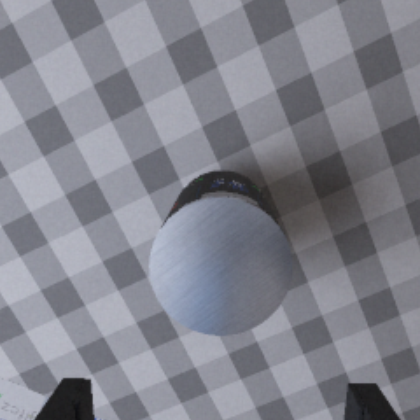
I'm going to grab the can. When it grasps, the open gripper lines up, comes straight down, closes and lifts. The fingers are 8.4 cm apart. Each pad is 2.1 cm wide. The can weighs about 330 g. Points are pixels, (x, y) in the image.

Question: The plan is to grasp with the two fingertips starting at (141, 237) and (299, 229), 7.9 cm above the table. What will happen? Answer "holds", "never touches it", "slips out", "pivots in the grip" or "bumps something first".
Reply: holds
